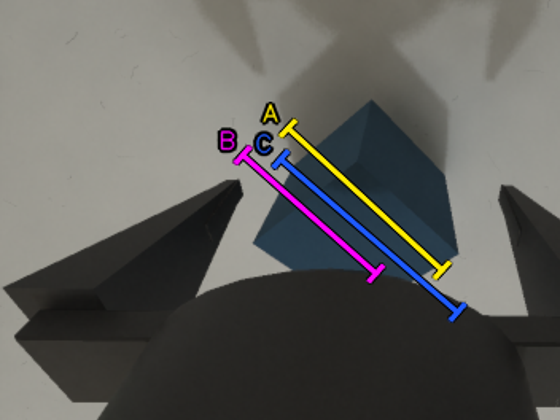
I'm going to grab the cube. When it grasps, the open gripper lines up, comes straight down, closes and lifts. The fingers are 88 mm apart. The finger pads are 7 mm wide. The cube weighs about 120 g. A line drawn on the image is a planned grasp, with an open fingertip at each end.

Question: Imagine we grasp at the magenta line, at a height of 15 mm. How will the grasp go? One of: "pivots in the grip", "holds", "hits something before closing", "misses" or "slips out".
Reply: holds
